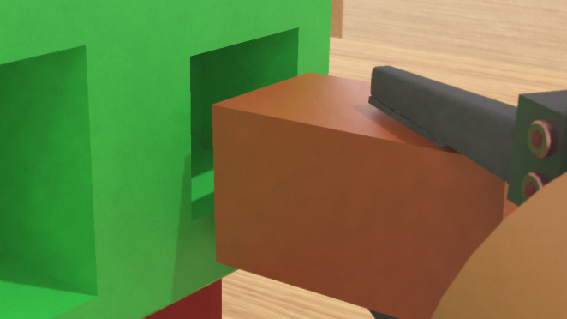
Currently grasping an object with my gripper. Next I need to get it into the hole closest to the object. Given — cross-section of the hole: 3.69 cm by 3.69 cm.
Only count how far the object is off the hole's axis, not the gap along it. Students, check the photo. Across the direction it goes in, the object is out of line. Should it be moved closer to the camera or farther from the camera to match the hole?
Closer

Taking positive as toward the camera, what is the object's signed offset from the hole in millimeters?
-2.9 mm

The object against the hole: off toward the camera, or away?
away

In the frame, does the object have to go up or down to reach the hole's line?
It has to go up in the frame.

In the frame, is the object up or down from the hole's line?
It's down from the line in the frame.

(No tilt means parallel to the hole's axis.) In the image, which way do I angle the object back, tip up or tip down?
Tip up

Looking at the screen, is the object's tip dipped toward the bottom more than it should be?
Yes

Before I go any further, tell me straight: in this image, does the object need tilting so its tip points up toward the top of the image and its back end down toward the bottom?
Yes
